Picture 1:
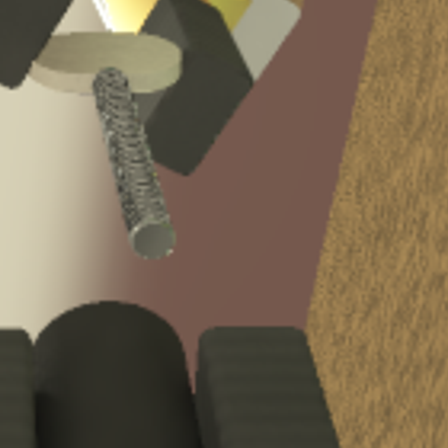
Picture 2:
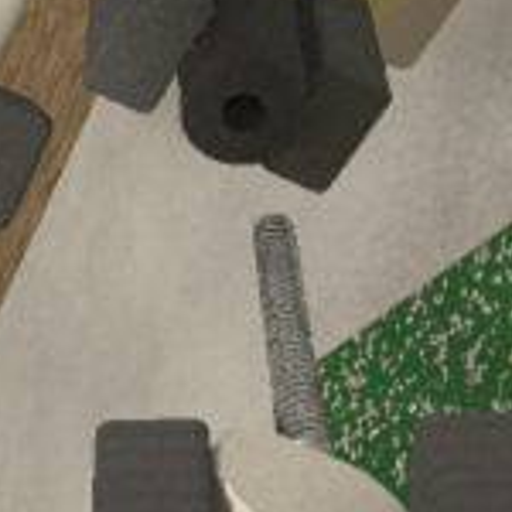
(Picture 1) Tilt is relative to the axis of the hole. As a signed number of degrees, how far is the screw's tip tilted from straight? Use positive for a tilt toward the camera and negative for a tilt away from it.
+4°
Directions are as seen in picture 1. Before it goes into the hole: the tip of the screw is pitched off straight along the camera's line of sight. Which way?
Toward the lens
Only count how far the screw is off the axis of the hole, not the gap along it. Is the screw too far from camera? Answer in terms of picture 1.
No
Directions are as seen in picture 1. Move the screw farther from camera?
Yes
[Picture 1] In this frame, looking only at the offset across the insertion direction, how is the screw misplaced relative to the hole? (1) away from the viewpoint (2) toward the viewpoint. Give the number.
2
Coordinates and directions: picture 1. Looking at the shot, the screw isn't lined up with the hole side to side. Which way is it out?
Right
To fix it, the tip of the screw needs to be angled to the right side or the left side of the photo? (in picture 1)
It needs to be angled to the left side.
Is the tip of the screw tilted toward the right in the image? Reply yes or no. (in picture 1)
yes
